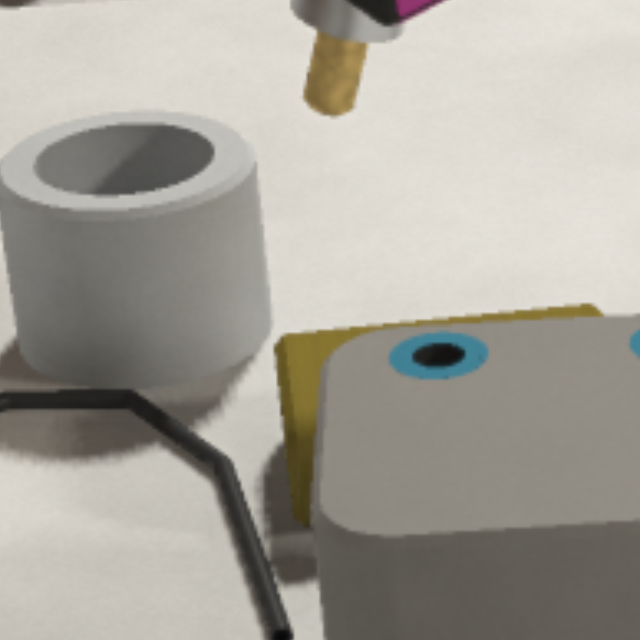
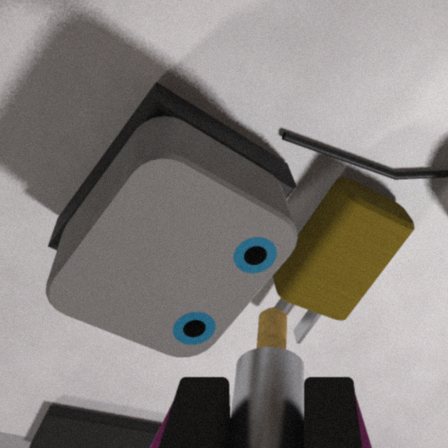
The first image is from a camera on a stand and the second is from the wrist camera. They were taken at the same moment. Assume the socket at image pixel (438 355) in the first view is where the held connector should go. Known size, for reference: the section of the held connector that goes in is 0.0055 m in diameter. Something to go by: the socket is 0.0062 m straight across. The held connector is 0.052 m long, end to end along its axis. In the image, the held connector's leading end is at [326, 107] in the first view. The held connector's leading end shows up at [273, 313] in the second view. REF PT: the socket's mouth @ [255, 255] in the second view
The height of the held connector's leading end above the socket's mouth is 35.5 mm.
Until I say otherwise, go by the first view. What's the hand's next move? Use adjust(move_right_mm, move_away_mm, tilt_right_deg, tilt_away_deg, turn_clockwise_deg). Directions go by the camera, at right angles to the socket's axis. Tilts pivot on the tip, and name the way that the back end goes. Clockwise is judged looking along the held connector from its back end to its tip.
adjust(9.9, 8.3, -16, 3, 0)

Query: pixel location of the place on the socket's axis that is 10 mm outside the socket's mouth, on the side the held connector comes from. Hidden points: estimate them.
[433, 278]

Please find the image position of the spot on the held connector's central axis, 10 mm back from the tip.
[345, 24]

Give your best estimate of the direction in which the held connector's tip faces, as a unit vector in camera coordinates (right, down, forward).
[-0.30, 0.83, 0.47]

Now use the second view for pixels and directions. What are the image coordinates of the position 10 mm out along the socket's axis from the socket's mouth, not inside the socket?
[260, 280]

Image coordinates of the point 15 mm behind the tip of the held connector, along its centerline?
[269, 388]

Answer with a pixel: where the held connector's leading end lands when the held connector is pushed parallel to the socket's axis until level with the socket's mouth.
[250, 214]

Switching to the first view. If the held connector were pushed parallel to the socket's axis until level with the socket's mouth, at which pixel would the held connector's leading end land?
[353, 396]
